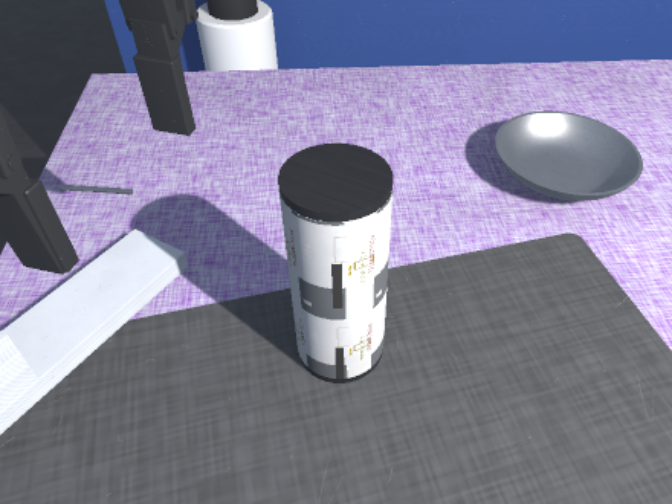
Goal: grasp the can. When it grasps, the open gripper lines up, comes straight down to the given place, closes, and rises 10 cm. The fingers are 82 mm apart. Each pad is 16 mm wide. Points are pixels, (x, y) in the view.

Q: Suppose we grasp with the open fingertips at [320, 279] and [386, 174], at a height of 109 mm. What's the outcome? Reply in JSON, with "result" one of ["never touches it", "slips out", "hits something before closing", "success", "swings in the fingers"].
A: {"result": "success"}
